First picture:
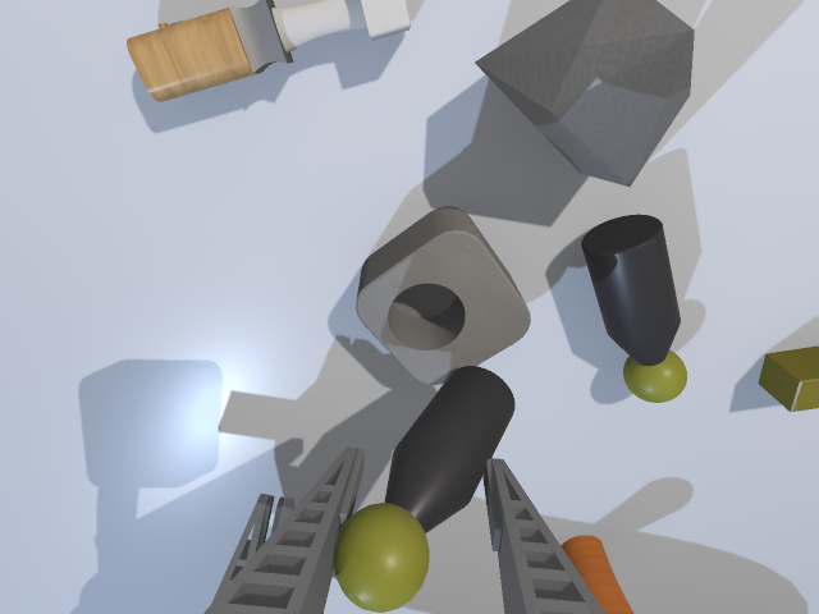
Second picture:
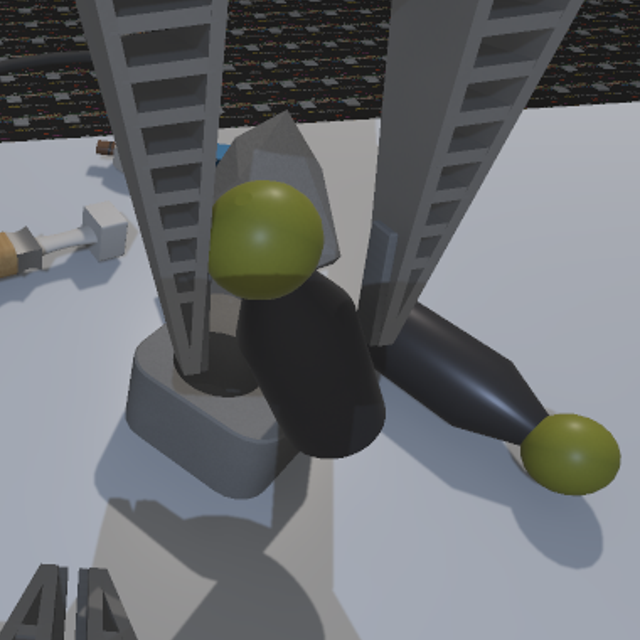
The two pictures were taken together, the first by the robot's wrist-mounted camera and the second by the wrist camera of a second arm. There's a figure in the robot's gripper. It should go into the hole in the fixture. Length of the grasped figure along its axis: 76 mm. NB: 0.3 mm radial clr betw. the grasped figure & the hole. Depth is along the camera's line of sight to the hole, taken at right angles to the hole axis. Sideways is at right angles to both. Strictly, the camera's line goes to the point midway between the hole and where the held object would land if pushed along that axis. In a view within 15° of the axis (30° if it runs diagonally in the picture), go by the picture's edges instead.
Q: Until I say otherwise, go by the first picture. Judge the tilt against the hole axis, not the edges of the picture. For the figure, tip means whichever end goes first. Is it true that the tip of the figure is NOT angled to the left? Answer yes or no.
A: yes
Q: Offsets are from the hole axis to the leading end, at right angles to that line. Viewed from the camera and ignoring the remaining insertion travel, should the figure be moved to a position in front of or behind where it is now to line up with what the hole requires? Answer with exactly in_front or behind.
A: in_front
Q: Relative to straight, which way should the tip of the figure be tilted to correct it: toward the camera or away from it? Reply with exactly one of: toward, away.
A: toward
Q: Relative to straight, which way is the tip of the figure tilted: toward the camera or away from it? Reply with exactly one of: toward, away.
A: away
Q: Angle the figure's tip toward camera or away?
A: toward
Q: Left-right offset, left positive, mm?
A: -12.6 mm
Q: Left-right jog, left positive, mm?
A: 12.6 mm
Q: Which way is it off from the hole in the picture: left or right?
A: Right
